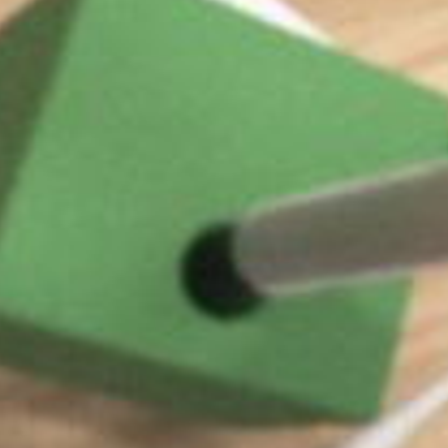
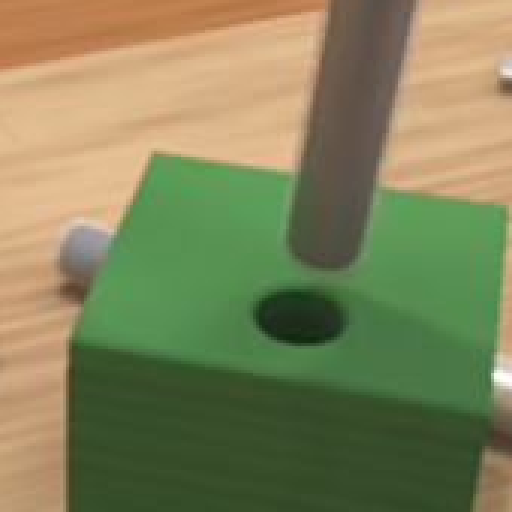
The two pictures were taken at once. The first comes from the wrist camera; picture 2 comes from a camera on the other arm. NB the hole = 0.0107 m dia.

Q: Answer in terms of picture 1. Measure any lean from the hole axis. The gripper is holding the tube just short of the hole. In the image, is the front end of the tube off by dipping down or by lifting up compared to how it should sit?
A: up
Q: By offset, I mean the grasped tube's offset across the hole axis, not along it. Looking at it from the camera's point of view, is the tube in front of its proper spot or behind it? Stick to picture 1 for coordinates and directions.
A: behind
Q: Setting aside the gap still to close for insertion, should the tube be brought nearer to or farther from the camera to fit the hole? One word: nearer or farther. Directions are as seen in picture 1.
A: nearer
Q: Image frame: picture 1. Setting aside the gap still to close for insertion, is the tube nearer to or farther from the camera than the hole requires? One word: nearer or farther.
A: farther
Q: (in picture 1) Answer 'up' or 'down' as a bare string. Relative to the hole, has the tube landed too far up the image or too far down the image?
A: up
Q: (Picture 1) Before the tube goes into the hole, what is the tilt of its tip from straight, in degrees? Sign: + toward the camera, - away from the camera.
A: +4°
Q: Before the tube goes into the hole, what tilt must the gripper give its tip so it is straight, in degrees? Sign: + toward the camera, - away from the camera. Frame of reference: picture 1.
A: -4°
